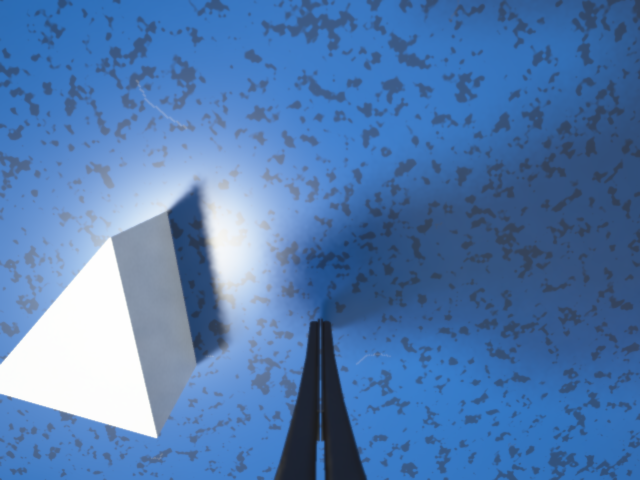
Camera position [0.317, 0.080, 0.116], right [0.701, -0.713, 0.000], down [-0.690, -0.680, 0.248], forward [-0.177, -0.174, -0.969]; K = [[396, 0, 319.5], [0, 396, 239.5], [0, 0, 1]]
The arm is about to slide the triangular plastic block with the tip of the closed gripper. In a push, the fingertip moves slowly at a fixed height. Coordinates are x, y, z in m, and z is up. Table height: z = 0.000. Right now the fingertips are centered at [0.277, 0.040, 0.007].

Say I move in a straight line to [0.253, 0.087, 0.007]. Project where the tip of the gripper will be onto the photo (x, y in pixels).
[149, 279]

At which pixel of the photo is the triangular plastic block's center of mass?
[117, 327]

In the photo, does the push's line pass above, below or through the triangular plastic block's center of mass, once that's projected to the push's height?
Above it

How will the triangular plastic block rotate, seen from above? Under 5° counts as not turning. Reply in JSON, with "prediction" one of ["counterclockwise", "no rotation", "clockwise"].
{"prediction": "counterclockwise"}
